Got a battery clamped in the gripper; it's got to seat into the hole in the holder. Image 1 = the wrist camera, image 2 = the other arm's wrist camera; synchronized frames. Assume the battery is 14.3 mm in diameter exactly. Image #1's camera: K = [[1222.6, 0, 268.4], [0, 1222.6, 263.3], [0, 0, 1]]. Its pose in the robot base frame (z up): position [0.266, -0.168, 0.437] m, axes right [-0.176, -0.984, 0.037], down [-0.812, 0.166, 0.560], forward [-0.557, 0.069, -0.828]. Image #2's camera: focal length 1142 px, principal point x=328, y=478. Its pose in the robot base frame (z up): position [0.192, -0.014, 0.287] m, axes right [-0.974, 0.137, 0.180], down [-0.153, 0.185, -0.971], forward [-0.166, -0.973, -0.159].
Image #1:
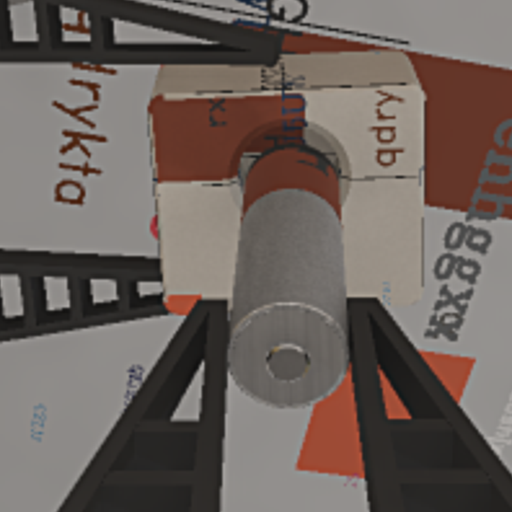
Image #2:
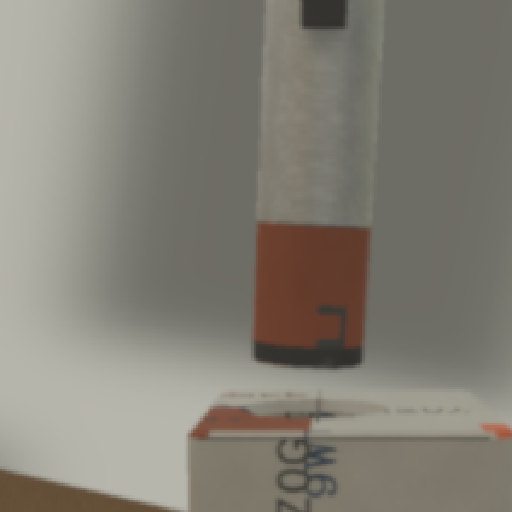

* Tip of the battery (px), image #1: x=292, y=185
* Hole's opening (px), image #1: x=289, y=177
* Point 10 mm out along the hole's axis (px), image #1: x=291, y=200
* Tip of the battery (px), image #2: x=307, y=363
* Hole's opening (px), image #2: x=313, y=408
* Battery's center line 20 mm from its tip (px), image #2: x=315, y=204
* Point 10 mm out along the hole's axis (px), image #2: x=313, y=330
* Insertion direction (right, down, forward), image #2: [0.00, 0.98, 0.19]
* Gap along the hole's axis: 5.9 mm
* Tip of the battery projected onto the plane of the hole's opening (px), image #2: x=307, y=407
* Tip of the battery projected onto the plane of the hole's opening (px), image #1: x=291, y=172

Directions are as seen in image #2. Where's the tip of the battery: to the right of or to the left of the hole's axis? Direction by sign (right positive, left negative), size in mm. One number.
-0.8

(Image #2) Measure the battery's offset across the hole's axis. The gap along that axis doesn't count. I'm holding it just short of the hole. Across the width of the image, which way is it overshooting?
To the left.

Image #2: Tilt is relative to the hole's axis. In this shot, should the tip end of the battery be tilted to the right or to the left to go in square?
It should be tilted to the right.

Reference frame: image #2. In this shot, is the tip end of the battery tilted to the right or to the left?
It's tilted to the left.

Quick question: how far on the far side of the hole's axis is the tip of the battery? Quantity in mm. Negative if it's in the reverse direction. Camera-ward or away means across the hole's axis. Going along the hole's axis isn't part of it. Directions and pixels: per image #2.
0.3

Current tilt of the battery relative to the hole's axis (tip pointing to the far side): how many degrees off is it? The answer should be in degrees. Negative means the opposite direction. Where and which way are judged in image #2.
2

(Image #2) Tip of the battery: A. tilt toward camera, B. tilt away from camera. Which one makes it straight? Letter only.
A

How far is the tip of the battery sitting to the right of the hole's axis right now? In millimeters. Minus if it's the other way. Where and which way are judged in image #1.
0.3

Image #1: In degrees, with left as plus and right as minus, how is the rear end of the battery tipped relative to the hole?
+2°
